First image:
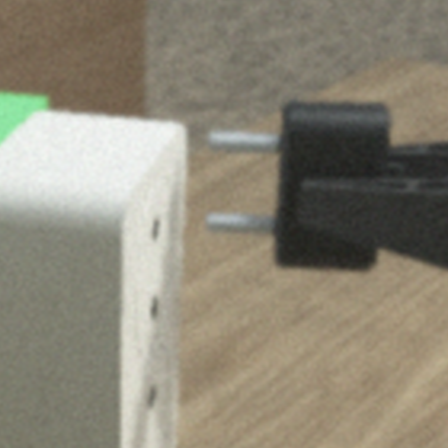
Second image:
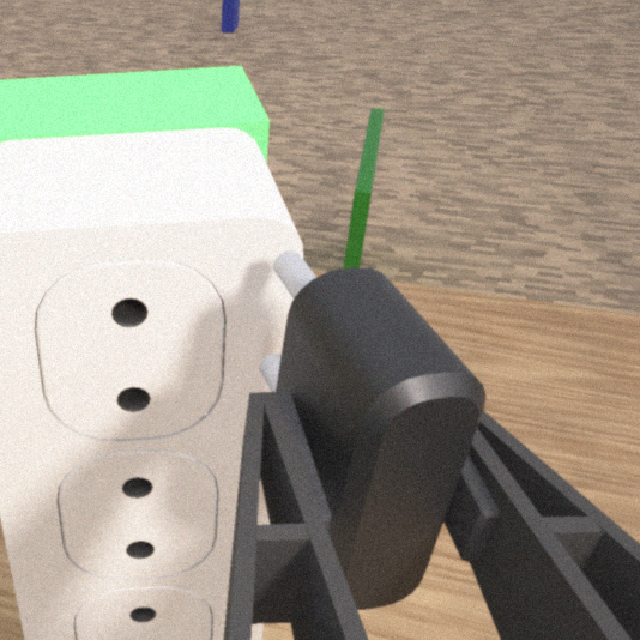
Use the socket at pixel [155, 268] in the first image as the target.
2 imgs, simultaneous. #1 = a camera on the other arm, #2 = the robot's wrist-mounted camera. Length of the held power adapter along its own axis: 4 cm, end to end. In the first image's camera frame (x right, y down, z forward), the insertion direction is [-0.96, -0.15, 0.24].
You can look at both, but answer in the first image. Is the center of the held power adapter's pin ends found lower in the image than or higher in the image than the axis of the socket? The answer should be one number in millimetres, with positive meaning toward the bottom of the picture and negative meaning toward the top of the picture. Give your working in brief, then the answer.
Tip at (208, 183), socket at (155, 268)
Gap along the axis ≈ 6.5 mm
Pushed straight in, it lands at (180, 180)
Its miss has a component of 90.6 px toward the top of the picture
Scale that way ≈ 4.5 px/mm
Offset = 90.6 / 4.5 = 20.1 mm
Answer: -20.1

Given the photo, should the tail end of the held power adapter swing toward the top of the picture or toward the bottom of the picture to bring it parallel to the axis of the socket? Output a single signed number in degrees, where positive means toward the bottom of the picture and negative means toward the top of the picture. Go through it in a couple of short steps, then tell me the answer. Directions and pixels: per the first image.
Tip at (208, 183)
10 mm back along its center line: (251, 184)
If it were straight, that would be at (251, 187)
The difference has a component of 3.0 px toward the top of the picture
At about 4.49 px/mm, that's 3.0 / 4.49 = 0.7 mm
Its tail end leans asin(0.7 / 10) = 4° that way, so its tip points toward the bottom of the picture
Answer: 4

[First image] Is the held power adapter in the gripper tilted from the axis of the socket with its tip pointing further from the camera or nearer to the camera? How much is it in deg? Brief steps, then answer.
If it were straight, the held power adapter would be seen about 79° from end-on
It's seen about 87° from end-on
Its tail end leans 87 - 79 = 8° further from the camera, so its tip points nearer to the camera
Answer: 8° nearer

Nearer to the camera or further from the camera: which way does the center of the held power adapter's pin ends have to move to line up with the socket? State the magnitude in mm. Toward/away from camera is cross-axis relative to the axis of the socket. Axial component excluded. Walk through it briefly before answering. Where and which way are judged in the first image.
The first image: tip at (208, 183), socket at (155, 268)
The second image: tip at (278, 314), socket at (131, 358)
Let g be the gap along the axis, d the offset away from the first image's camera, and s the offset downward in the first image
s ≈ -20.2 mm
In the first image it looks 9.7 mm out along the axis: 0.98 g + 0.22 d + 0.01 s = 9.7
In the second image it looks 23.0 mm across the axis (right is positive): 0.91 d - 0.41 s = 23.0
Solving: g = 6.5 mm, d = 16.2 mm
Answer: 16.2 mm nearer

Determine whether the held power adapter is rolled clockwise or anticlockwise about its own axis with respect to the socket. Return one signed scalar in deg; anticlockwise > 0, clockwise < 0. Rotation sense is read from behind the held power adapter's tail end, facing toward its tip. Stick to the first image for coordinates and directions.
-3
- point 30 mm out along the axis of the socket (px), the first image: (289, 284)
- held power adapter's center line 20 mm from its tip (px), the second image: (332, 399)
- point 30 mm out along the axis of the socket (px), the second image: (143, 496)
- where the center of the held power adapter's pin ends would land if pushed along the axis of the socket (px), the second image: (269, 290)
